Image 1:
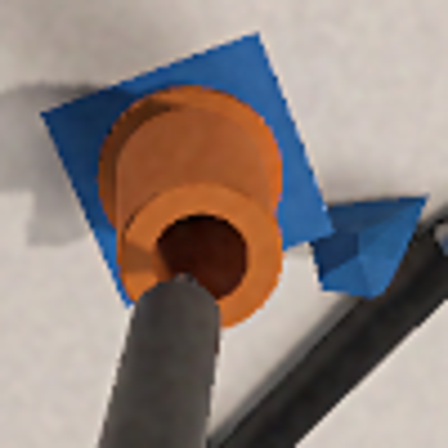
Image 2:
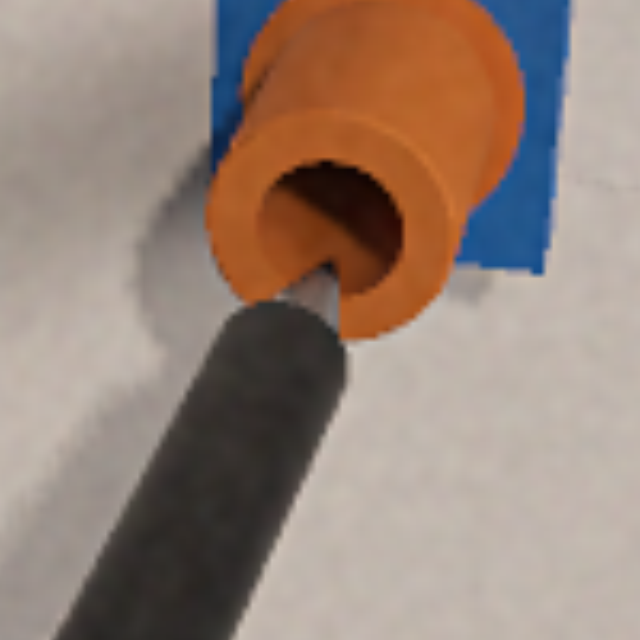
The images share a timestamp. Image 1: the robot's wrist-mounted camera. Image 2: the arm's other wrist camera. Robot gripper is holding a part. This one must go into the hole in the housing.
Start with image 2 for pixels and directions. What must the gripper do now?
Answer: Tilt the part's rear end 2° to the right and 6° toward the viewer, pivoting on its leading end. Move the part 0.8 mm to the left and 1.5 mm toward the viewer. Then slide it straight in.
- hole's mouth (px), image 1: (200, 259)
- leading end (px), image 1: (186, 274)
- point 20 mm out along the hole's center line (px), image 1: (211, 339)
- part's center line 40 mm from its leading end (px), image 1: (152, 442)
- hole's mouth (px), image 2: (330, 230)
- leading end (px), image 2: (330, 263)
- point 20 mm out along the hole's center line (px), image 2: (279, 354)
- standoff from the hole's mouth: 1.6 mm
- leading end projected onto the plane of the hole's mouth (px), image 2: (334, 254)
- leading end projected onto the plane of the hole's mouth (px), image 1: (186, 268)
